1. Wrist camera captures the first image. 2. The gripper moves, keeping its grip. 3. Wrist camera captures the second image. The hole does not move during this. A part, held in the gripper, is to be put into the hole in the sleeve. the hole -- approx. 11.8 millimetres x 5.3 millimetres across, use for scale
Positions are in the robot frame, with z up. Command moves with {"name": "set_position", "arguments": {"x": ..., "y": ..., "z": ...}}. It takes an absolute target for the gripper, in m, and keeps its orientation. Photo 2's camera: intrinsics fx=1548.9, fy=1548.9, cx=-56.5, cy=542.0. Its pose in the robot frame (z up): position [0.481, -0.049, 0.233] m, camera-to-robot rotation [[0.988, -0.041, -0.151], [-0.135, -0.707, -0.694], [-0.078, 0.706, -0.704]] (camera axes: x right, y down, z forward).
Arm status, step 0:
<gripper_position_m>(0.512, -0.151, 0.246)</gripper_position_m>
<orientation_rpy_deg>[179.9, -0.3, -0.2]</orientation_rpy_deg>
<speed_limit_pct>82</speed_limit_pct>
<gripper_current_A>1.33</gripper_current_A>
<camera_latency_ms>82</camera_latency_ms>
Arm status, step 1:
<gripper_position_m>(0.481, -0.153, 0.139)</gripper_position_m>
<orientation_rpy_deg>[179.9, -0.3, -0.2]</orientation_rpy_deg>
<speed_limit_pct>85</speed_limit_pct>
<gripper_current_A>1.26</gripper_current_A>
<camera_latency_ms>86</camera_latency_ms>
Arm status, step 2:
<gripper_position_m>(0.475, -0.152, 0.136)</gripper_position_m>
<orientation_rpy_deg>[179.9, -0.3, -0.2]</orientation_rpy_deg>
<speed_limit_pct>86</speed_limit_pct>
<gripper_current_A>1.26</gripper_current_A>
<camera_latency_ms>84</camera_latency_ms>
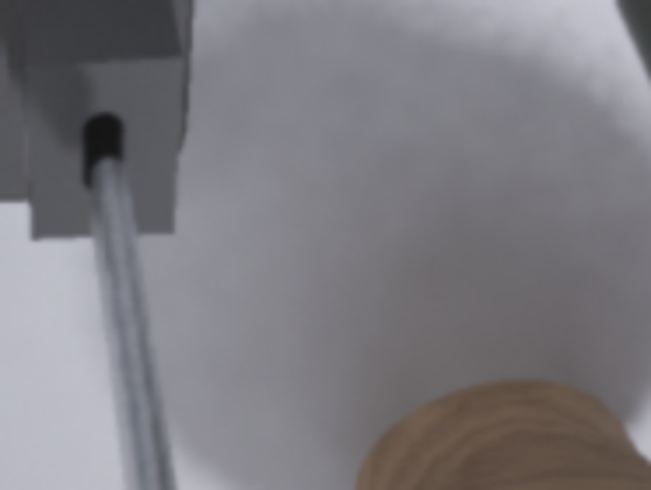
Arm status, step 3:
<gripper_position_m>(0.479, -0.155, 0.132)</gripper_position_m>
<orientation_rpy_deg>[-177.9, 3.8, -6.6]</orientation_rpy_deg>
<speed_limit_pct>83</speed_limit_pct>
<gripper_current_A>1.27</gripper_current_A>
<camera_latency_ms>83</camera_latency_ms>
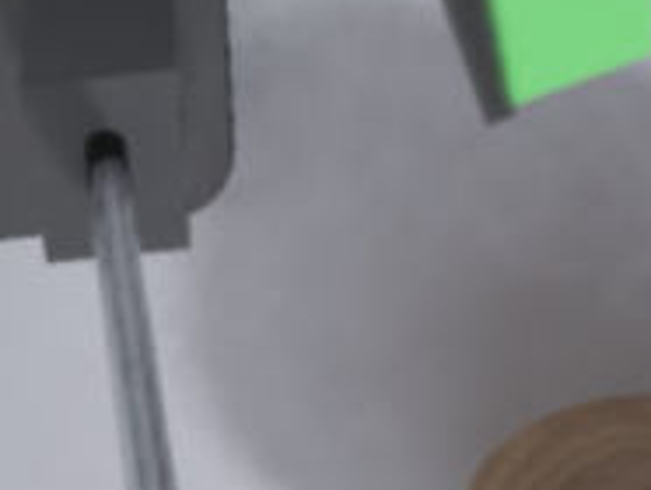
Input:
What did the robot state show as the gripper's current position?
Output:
(0.479, -0.155, 0.132)
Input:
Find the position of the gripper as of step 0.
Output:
(0.512, -0.151, 0.246)
